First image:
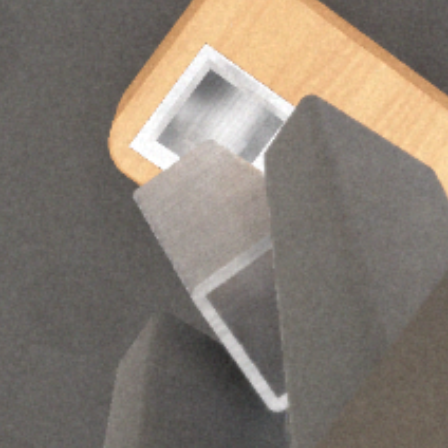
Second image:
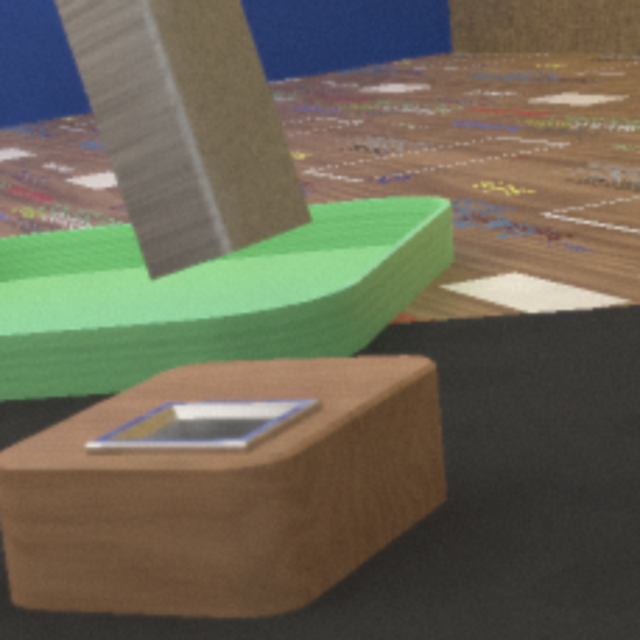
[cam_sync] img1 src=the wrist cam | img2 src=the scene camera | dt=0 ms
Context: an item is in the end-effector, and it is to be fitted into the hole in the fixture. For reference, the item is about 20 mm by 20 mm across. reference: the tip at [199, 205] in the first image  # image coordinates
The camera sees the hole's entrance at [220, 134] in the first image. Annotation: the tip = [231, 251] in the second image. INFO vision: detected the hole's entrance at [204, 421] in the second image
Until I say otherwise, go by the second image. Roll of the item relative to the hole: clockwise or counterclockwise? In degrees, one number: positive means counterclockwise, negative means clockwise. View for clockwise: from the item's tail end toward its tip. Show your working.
Across its tip, its midline runs from [186, 268] to [275, 235]
Matched to the hole, that would run from [203, 263] to [258, 241]
So it's rolled about 20° clockwise
Answer: -20
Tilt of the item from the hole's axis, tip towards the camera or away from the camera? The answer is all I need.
Towards
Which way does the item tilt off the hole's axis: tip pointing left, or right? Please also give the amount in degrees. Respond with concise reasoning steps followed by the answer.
Tip at [231, 251]
30 mm back along its center line: [170, 69]
If it were straight, that would be at [211, 58]
The difference has a component of 41.9 px left
At about 6.48 px/mm, that's 41.9 / 6.48 = 6.5 mm
Its tail end leans asin(6.5 / 30) = 13° that way, so its tip points right
Answer: Right, 13°
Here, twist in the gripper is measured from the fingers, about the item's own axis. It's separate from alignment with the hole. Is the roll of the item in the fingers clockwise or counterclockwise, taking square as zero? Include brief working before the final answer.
Across its tip, its midline runs from [186, 268] to [275, 235]
Square in the fingers, that would run from [206, 261] to [255, 242]
So it's rolled about 24° clockwise
Answer: Clockwise
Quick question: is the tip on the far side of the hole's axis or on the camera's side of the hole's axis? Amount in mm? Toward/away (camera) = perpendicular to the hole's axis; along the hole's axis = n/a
Camera's side, 3.0 mm
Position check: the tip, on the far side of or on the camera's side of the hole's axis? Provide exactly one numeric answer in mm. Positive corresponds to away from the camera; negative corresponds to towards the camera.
-3.0
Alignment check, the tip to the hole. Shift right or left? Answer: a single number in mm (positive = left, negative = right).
7.2
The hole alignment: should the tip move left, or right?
Left
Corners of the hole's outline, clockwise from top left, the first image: [210, 70], [285, 124], [229, 195], [155, 143]
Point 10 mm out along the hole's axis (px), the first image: [220, 147]
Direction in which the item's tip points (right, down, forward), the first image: [-0.15, -0.07, 0.99]
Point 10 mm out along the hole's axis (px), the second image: [197, 361]
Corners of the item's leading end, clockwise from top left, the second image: [147, 282], [234, 249], [317, 220], [227, 254]
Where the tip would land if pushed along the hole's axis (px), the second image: [249, 419]
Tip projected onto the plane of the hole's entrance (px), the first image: [201, 162]
